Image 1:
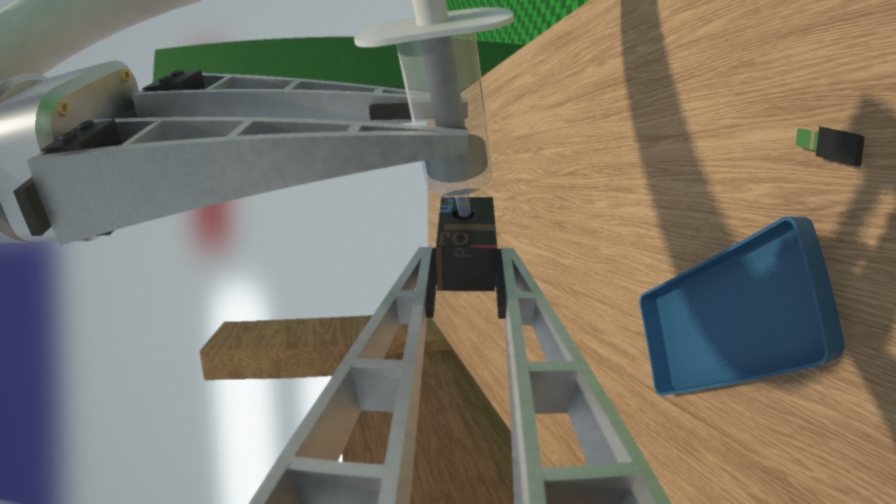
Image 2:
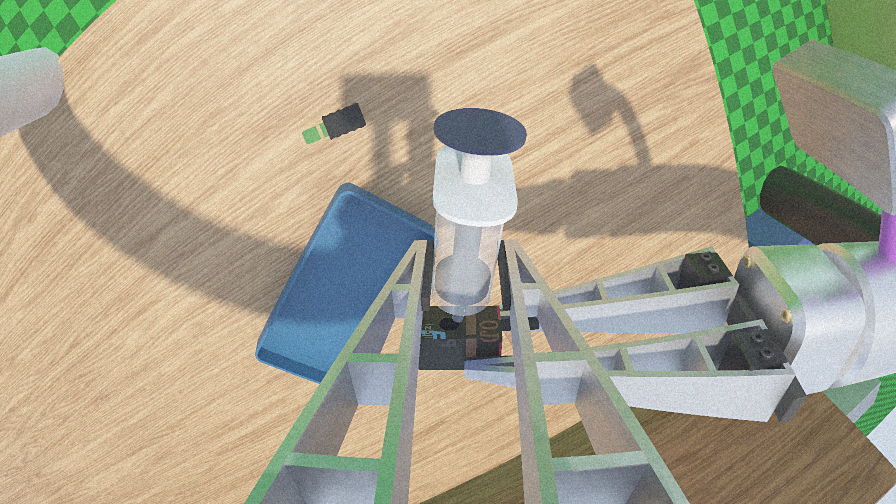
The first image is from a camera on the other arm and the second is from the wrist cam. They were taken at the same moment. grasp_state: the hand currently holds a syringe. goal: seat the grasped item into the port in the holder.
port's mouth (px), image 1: (463, 214)
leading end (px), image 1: (464, 213)
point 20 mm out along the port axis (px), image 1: (463, 154)
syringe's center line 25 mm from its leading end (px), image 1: (452, 140)
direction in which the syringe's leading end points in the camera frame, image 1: [0.15, 0.76, 0.63]
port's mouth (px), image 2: (449, 323)
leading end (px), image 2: (457, 318)
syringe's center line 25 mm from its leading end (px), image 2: (464, 267)
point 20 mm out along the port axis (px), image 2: (447, 278)
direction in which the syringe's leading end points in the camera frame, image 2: [-0.07, 0.75, 0.66]
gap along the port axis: 0.21 cm
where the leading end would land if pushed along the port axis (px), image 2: (457, 323)
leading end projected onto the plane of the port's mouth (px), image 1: (464, 219)
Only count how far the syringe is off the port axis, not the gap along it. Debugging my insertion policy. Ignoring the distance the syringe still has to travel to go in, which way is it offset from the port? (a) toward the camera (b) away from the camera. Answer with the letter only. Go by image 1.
a
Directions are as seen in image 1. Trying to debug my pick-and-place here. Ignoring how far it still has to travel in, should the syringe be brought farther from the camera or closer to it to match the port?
Farther
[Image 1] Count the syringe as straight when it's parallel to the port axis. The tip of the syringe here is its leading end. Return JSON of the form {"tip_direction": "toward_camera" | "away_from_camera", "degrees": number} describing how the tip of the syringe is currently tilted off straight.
{"tip_direction": "away_from_camera", "degrees": 6}
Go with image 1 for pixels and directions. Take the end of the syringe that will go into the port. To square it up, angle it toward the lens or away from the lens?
Toward the lens
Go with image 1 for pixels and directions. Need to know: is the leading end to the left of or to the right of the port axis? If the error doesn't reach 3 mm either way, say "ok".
ok
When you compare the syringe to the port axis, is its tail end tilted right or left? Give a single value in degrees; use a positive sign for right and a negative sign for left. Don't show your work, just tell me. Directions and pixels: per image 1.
-8
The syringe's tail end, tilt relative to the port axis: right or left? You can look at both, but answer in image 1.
left
